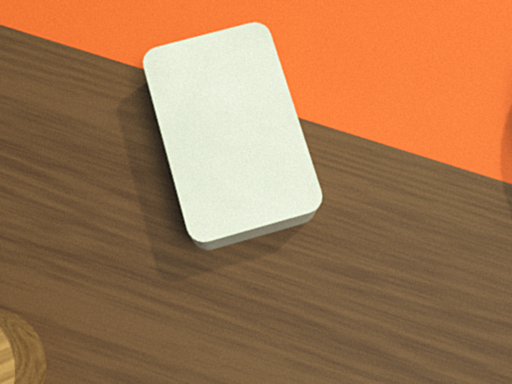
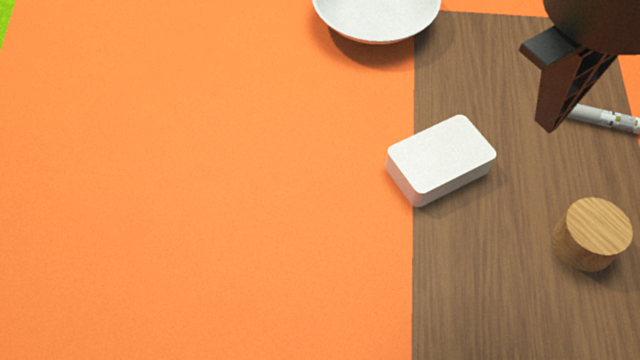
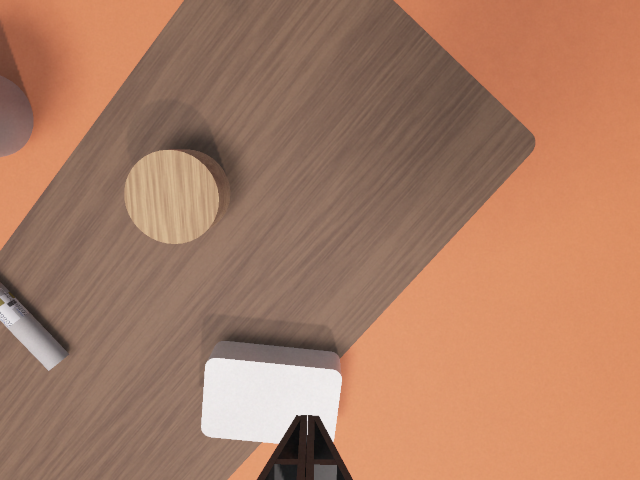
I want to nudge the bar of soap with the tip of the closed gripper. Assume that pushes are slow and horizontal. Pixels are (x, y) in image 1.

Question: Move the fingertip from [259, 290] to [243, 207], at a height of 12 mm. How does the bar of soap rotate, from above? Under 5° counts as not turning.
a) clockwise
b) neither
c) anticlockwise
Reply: b
